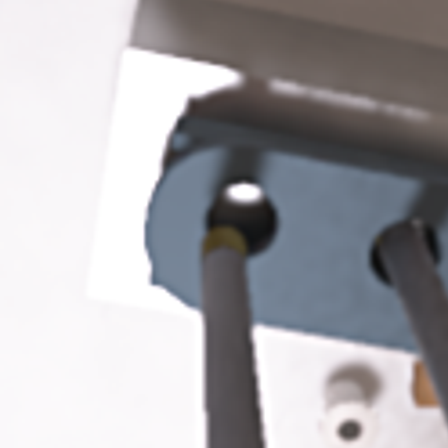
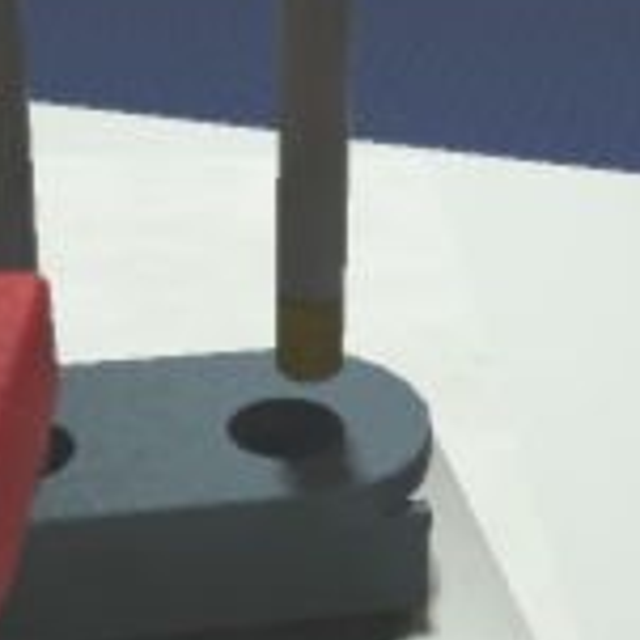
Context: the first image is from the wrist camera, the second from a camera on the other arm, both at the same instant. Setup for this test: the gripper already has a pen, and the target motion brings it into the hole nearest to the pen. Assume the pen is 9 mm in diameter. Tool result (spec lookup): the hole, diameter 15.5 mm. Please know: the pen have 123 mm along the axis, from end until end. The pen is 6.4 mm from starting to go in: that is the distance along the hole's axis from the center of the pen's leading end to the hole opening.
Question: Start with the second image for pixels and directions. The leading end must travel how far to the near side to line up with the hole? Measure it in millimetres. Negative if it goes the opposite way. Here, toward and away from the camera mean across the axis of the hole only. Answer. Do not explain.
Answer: 3.8

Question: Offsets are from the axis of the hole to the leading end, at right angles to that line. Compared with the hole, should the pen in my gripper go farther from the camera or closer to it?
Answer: It should go closer to the camera.

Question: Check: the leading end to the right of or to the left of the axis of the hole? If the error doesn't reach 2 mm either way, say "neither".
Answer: Right

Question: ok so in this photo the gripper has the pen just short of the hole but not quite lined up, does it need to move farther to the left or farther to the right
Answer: farther to the left

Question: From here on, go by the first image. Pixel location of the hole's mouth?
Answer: (241, 224)

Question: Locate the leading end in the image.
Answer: (222, 246)

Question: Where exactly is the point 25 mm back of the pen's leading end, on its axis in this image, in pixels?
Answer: (225, 297)

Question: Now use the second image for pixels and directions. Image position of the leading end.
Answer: (308, 370)

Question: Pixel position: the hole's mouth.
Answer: (285, 427)

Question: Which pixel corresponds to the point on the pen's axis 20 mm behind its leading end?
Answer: (311, 232)

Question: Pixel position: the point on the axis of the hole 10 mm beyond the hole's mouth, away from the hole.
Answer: (286, 360)

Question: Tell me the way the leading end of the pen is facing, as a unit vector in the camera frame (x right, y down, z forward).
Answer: [-0.04, 0.91, 0.42]

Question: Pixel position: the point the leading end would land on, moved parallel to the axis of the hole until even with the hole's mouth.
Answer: (308, 412)

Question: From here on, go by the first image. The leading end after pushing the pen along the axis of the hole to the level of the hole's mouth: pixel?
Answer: (221, 235)

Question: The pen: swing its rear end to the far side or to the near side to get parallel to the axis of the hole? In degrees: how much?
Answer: 0.0°

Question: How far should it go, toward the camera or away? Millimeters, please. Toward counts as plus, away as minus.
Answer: +2.0 mm

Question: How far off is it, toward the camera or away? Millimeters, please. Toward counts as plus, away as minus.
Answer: -2.0 mm
